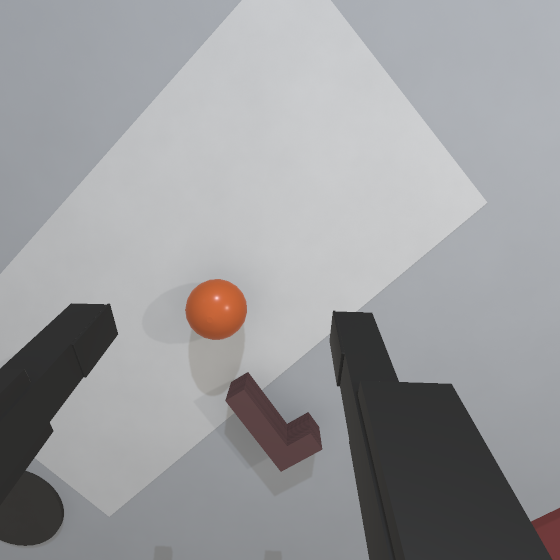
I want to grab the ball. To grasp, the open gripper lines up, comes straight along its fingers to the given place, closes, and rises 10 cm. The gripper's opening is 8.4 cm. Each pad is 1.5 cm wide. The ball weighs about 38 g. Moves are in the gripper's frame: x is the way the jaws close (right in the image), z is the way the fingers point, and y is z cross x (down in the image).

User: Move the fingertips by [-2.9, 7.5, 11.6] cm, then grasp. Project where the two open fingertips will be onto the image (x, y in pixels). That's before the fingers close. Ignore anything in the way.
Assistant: [167, 310] and [271, 313]

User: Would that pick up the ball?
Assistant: Yes

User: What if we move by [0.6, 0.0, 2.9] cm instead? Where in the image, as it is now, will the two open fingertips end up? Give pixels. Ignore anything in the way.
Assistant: [156, 283] and [337, 289]

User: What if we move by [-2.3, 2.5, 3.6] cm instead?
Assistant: [113, 317] and [274, 322]

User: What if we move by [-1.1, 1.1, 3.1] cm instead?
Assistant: [128, 300] and [299, 305]

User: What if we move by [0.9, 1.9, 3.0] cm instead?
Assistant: [169, 315] and [338, 321]
